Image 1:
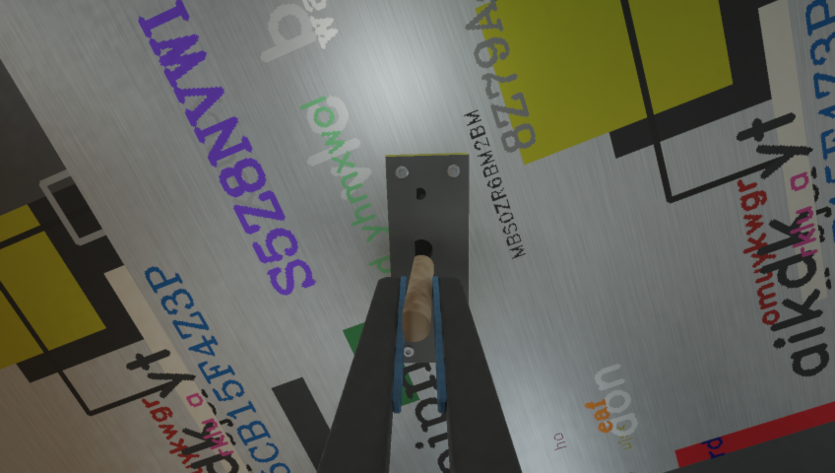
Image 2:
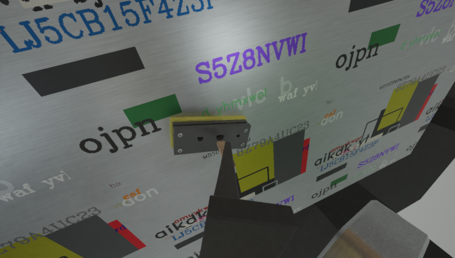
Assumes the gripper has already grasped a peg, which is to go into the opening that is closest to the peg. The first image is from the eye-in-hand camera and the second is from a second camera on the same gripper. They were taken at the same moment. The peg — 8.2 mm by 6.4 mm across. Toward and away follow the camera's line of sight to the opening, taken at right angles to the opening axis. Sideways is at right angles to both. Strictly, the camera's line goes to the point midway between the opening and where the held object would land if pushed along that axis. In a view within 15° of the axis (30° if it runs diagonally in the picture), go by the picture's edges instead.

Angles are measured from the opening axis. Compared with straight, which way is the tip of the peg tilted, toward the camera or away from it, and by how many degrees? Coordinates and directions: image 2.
Away from the camera, 7°
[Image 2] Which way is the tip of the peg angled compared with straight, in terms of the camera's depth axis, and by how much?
Away from the camera, 7°
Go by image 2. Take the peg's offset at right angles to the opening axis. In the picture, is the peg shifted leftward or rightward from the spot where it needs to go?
It's shifted leftward.
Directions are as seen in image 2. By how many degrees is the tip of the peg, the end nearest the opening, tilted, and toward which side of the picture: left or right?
3° to the right
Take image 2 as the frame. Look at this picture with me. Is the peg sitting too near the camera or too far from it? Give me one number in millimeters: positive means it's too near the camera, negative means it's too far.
+2 mm
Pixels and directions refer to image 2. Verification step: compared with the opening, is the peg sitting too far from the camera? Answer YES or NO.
NO
